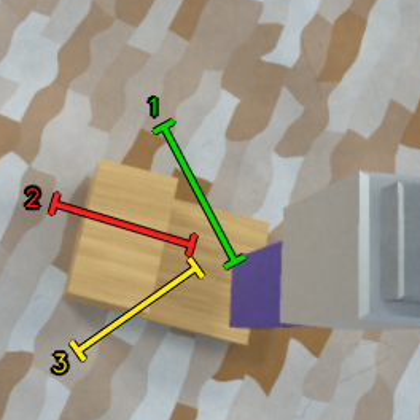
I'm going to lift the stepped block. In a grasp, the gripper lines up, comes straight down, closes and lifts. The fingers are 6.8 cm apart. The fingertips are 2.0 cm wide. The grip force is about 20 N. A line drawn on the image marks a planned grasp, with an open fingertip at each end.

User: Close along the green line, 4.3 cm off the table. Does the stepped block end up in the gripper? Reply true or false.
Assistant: false
